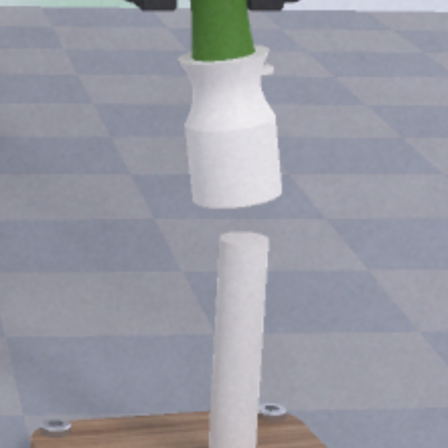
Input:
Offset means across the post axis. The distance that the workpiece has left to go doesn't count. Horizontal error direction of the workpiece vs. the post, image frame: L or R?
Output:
L
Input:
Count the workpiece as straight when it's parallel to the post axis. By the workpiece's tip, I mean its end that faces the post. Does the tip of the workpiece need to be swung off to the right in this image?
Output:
No.
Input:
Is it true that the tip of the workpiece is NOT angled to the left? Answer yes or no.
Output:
yes
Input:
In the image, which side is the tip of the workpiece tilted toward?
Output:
Right
